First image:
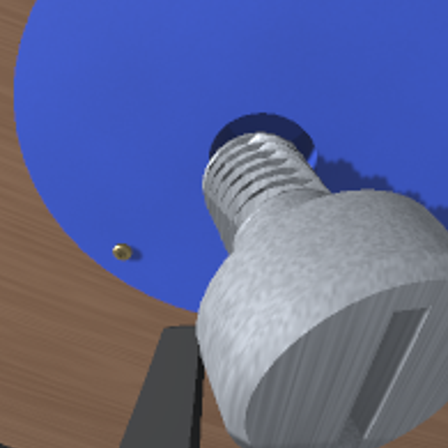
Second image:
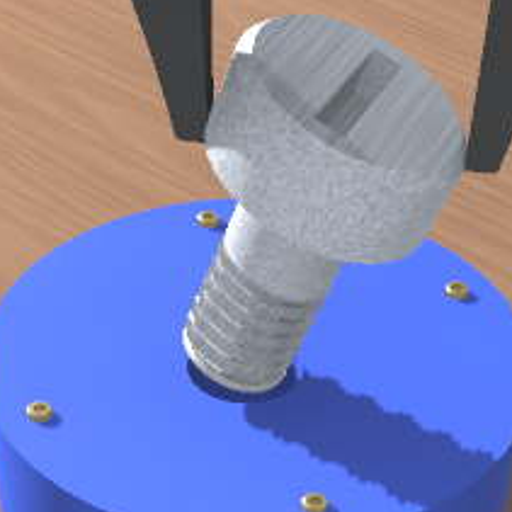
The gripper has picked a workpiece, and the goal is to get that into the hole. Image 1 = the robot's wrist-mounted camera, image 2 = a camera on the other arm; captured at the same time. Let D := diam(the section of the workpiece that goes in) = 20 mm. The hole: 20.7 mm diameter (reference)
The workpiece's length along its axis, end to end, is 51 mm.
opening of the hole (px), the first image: (262, 161)
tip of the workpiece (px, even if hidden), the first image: (252, 177)
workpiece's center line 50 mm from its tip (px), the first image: (374, 381)
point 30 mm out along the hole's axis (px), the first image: (255, 264)
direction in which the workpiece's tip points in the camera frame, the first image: [-0.36, -0.70, 0.62]
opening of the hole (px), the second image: (244, 366)
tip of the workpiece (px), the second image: (232, 353)
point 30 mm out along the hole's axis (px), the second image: (251, 207)
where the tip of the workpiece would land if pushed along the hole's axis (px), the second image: (232, 369)
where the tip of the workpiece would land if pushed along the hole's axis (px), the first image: (253, 168)
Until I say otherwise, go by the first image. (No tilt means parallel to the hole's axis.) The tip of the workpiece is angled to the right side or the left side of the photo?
It is angled to the left side.
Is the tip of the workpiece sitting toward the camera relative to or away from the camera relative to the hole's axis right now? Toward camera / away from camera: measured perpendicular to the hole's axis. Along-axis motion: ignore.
away
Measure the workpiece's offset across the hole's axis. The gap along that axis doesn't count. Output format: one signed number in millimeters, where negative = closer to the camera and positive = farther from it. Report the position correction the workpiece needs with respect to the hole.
-1.7
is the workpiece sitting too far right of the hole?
no
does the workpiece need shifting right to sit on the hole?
yes
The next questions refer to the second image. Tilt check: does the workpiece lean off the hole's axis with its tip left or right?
left
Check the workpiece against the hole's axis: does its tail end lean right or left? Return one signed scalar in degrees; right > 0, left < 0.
20
